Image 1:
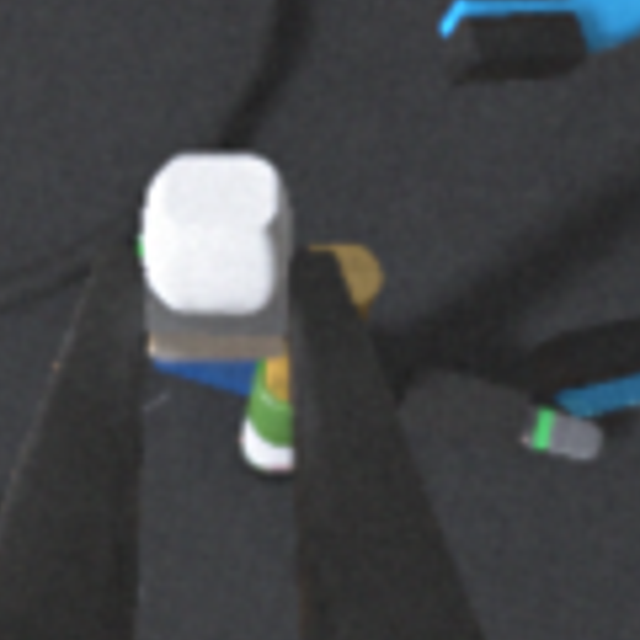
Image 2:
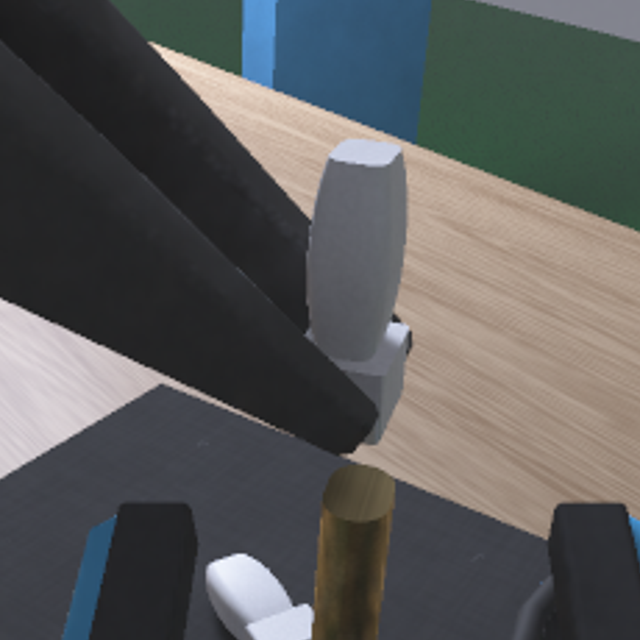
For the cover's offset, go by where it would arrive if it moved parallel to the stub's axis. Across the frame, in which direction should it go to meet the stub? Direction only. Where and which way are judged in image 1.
right
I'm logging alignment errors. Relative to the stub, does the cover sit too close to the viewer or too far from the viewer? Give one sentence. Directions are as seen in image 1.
It sits too close to the viewer.
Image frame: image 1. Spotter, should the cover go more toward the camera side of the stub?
No
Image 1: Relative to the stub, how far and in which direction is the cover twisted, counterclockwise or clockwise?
It's twisted 3° clockwise.
